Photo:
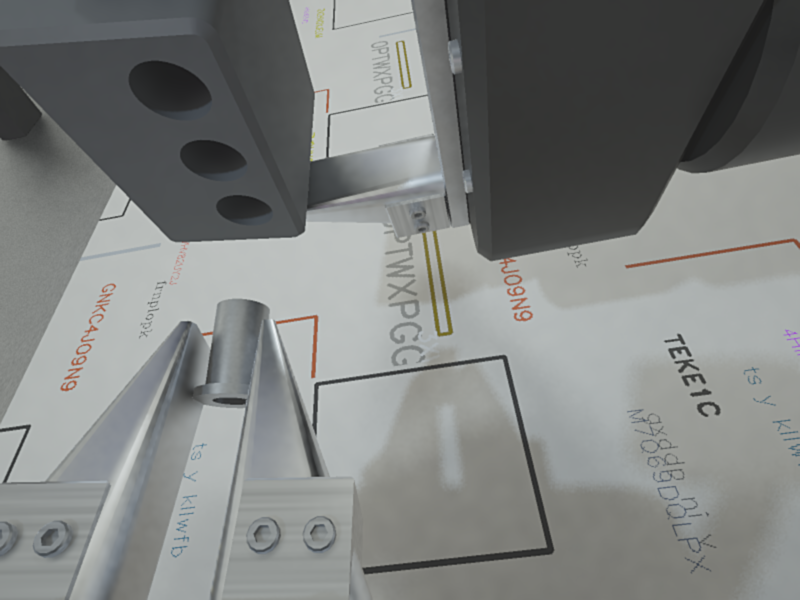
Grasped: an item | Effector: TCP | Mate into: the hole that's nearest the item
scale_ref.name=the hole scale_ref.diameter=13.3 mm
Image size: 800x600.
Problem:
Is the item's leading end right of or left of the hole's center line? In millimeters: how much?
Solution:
Right, 2.5 mm
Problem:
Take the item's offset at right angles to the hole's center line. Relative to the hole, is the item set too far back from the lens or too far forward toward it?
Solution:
Too far back from the lens, 1.5 mm.
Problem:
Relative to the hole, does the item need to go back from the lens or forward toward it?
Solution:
Forward toward the lens, 1.5 mm.
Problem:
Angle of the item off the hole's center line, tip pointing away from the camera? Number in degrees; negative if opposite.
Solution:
0.0
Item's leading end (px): (243, 308)
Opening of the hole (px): (245, 211)
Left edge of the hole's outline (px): (216, 206)
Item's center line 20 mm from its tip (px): (232, 397)
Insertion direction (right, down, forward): [-0.02, -0.91, 0.41]
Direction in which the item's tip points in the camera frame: [-0.02, -0.91, 0.41]
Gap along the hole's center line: 24.6 mm
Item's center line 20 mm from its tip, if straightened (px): (232, 397)
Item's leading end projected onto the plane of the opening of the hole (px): (255, 216)
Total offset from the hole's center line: 2.9 mm
